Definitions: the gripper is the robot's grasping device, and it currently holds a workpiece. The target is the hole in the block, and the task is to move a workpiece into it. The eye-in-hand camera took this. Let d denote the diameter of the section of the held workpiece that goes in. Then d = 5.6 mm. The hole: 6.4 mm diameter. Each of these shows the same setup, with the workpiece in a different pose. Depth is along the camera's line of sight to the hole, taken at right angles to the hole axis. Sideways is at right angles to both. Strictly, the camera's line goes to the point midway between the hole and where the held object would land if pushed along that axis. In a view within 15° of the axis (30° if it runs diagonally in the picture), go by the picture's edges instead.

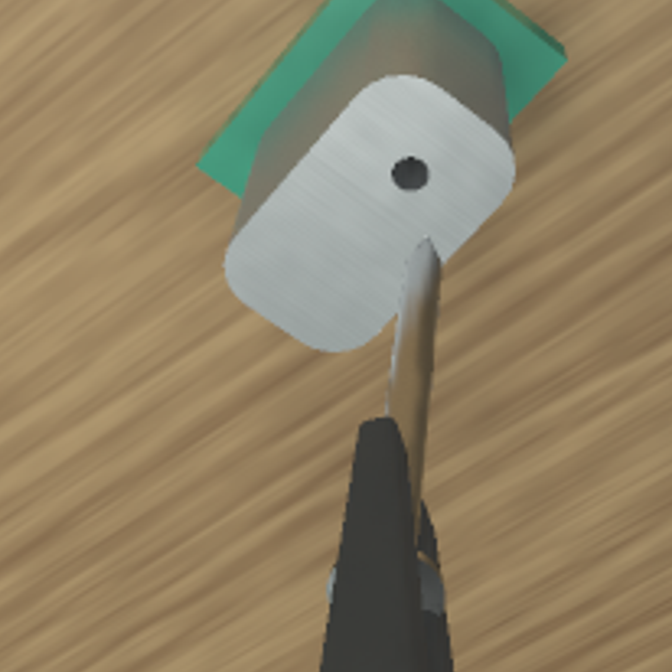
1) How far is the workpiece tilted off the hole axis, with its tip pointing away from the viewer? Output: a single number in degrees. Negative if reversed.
-1

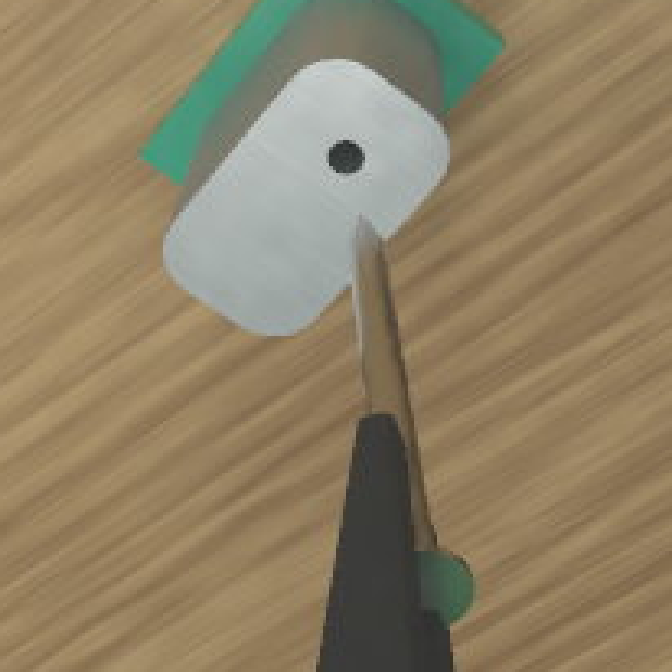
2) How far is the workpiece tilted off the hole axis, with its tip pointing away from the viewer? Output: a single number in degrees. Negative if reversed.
-4

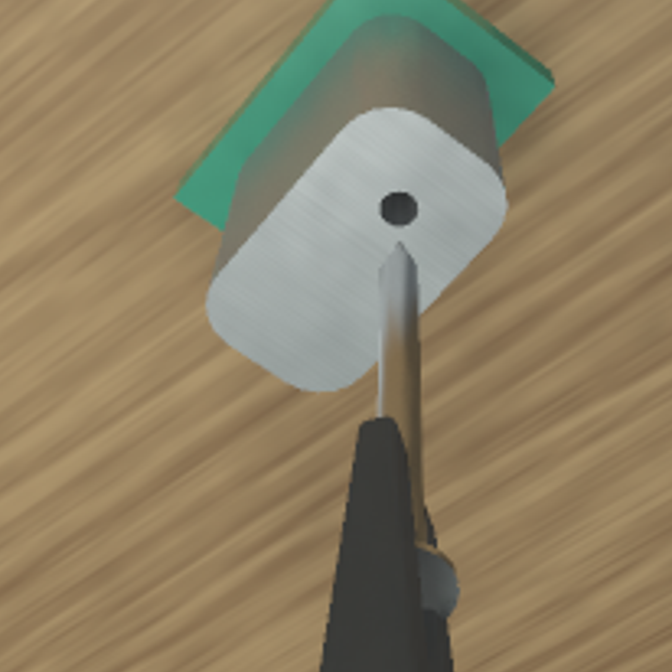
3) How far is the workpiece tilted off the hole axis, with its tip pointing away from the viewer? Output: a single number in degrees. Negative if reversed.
0

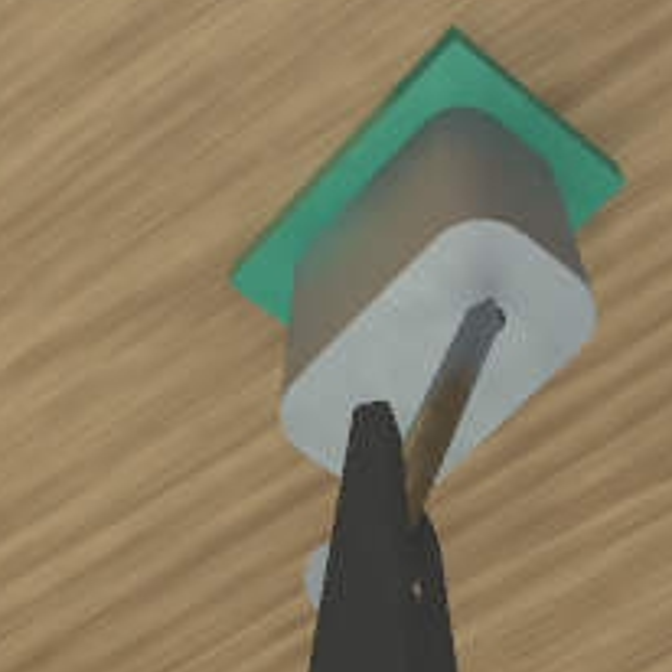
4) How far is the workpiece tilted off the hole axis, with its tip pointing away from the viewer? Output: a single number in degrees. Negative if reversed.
9

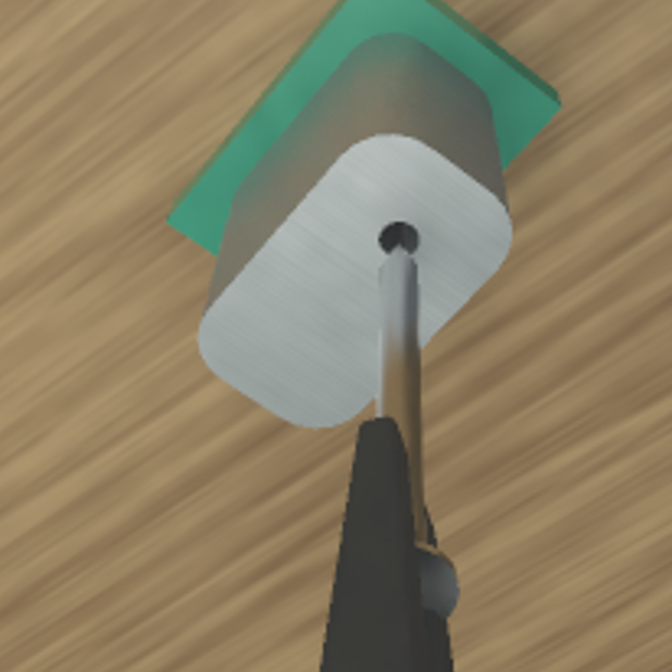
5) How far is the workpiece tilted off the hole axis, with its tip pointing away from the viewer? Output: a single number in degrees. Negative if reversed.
0

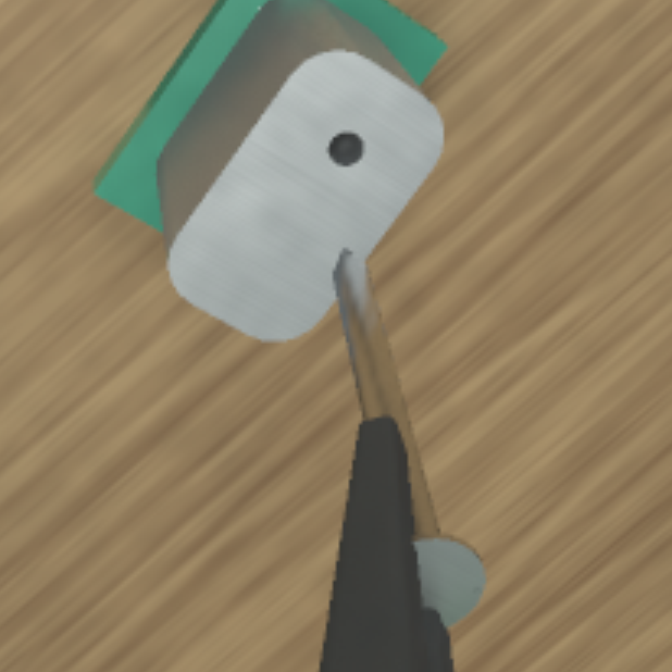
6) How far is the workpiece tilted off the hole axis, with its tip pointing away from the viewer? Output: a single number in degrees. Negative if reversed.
-2

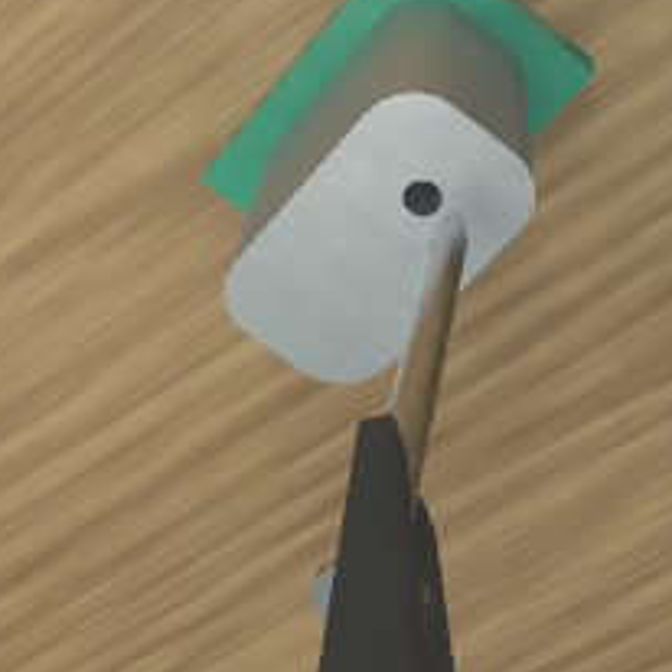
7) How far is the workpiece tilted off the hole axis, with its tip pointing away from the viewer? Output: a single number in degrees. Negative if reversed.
-5
